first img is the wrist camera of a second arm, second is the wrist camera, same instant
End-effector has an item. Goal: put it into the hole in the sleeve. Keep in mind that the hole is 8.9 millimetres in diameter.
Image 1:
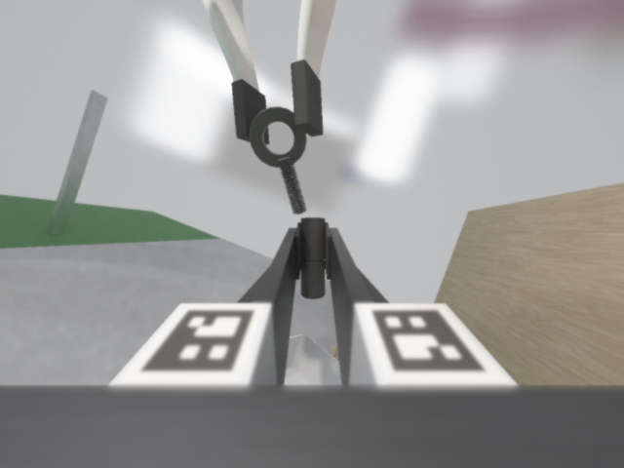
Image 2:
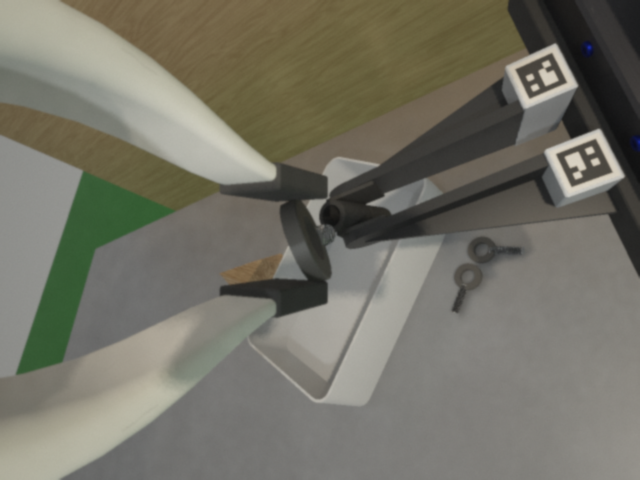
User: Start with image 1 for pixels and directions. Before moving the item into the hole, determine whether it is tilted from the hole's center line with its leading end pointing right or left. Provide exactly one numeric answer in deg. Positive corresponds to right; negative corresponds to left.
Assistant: 15
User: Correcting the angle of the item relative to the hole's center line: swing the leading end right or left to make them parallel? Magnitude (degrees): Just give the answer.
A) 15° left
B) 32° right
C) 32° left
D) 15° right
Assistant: A
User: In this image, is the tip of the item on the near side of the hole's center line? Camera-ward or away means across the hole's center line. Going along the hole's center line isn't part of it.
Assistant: no
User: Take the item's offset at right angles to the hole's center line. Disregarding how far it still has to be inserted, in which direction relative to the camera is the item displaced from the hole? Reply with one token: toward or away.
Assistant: away
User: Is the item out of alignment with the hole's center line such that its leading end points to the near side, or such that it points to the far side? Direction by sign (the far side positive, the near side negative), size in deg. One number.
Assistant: 25
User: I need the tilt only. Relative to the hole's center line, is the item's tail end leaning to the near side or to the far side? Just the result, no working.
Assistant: near side
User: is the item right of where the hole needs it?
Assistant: no
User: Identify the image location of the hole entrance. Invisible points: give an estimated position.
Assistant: (313, 218)
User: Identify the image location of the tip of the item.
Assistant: (300, 211)
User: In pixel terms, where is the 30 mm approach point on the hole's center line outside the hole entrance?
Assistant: (313, 160)
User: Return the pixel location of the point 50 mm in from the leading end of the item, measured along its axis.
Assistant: (270, 108)
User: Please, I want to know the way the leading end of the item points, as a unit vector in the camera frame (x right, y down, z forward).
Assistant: [0.24, 0.88, 0.40]
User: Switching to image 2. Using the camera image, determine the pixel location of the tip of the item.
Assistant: (325, 234)
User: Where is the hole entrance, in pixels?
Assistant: (331, 215)
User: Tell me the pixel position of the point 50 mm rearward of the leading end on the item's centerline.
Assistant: (297, 244)
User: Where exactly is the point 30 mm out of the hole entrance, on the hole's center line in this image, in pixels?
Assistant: (278, 210)
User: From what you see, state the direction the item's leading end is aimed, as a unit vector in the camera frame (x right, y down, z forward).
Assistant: [0.16, -0.06, 0.98]
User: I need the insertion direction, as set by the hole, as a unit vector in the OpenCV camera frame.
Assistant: [0.61, 0.01, 0.79]
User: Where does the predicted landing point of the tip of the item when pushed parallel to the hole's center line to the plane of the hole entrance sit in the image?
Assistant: (331, 234)
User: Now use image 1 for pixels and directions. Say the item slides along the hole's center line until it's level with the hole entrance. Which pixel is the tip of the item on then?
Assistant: (300, 218)
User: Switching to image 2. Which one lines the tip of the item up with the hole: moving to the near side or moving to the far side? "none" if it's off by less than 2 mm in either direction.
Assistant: none
